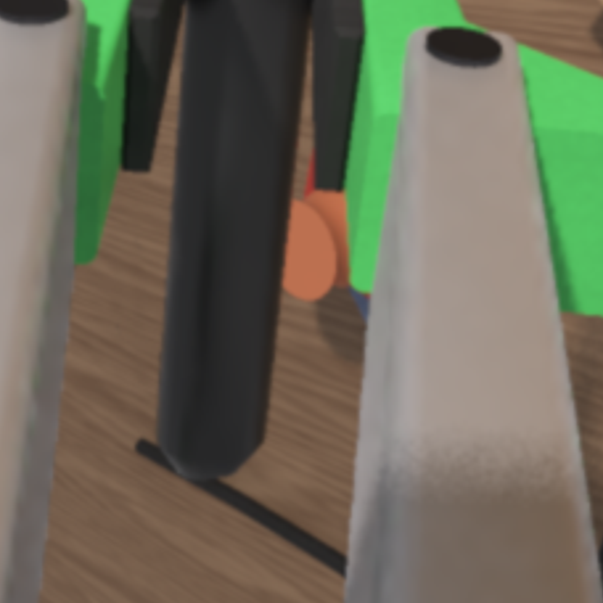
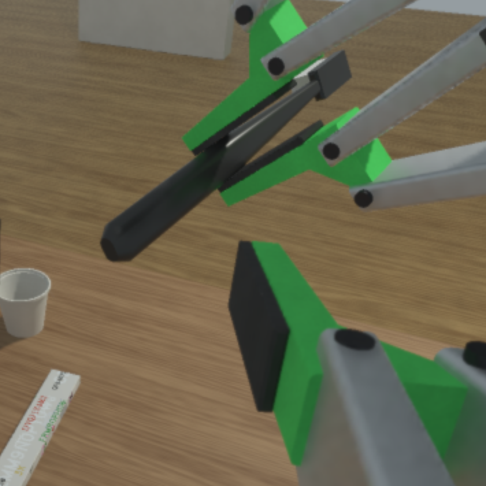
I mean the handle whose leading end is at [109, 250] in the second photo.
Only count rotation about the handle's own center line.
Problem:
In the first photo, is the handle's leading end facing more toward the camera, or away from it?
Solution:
away
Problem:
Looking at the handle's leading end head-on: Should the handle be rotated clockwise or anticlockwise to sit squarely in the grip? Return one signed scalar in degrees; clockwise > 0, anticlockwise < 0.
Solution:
-17
